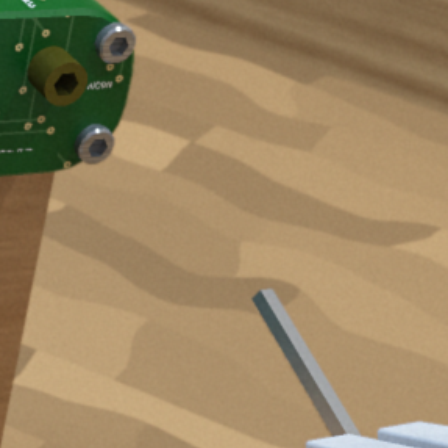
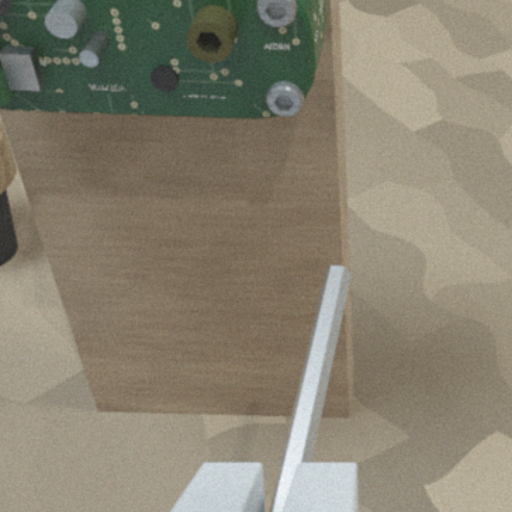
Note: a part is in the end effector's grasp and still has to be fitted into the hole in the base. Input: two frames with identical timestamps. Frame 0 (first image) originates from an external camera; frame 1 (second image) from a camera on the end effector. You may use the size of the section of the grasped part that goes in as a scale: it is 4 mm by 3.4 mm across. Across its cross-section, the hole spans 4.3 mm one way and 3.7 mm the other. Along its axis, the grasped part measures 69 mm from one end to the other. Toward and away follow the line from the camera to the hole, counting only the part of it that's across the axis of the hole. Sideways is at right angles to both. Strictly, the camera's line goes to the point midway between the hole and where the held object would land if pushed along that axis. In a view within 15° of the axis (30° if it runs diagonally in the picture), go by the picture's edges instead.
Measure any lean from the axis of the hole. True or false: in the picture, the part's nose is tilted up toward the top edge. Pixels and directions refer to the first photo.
True
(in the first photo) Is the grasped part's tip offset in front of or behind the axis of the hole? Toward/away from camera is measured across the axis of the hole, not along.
behind
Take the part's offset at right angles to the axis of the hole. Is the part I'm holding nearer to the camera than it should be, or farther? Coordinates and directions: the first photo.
It's farther than it should be.
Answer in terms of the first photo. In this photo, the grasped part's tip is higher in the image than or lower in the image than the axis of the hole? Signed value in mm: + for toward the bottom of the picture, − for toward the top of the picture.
+2.8
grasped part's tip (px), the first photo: x=262, y=296
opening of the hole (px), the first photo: x=66, y=84
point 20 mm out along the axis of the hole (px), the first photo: x=130, y=144
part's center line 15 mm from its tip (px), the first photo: x=304, y=366
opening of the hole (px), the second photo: x=209, y=42
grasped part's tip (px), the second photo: x=339, y=271
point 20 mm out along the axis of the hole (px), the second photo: x=179, y=110
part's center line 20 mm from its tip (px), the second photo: x=312, y=388
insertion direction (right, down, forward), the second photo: [0.00, -0.63, 0.78]
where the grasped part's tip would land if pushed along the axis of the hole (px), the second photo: x=354, y=160
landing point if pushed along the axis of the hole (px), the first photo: x=166, y=204
